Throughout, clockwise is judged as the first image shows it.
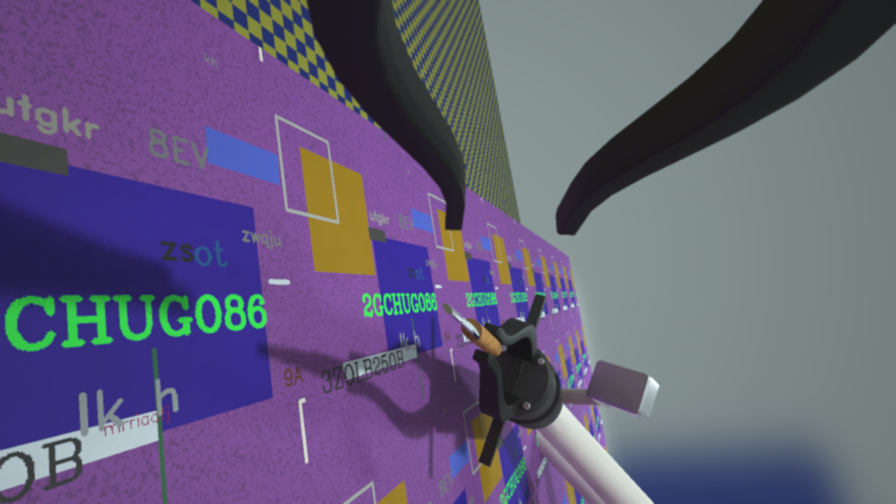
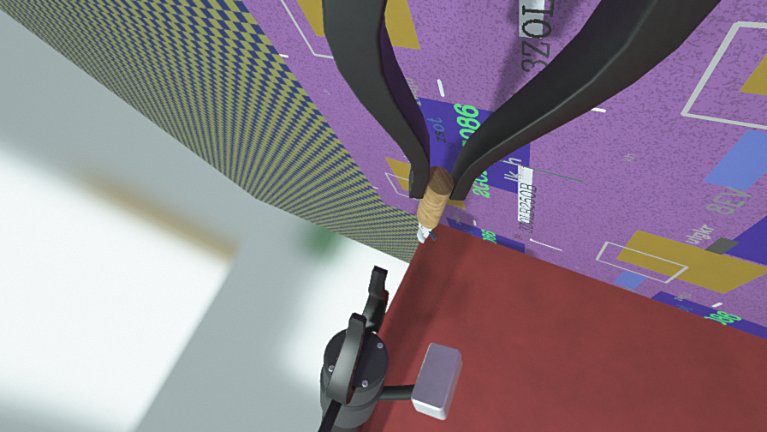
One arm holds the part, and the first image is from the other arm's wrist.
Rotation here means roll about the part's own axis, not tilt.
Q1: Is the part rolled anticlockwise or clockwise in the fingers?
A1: Clockwise
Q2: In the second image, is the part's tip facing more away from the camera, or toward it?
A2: Away
